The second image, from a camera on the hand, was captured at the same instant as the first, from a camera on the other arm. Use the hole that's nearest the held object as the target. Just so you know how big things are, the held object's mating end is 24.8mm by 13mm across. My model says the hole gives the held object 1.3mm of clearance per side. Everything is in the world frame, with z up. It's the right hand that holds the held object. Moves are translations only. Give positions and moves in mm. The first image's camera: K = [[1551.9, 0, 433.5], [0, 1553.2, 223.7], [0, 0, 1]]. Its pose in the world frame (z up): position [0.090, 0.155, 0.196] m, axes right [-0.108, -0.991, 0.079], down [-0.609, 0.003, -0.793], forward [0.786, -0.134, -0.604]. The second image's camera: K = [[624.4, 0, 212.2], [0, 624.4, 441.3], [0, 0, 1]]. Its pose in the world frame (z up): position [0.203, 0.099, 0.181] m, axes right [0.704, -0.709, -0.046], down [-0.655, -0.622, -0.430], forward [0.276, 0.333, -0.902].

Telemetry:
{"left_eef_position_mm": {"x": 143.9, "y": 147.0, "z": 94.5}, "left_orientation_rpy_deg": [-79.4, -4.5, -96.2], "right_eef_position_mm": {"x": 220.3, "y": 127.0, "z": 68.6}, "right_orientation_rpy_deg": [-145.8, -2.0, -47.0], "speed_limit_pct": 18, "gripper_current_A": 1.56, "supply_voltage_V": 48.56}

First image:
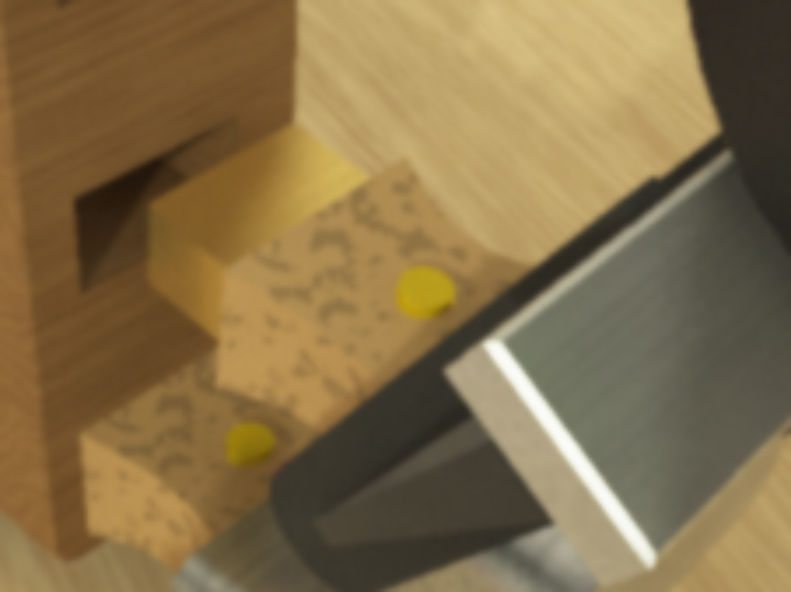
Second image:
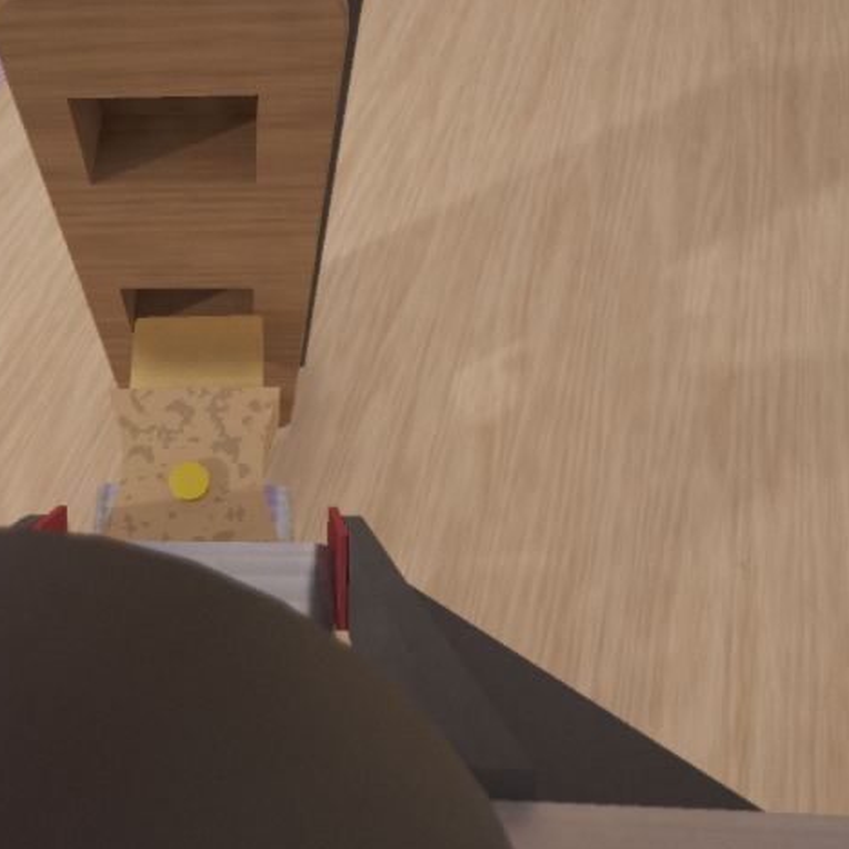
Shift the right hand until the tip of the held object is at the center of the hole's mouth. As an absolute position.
{"x": 223.7, "y": 134.6, "z": 65.3}
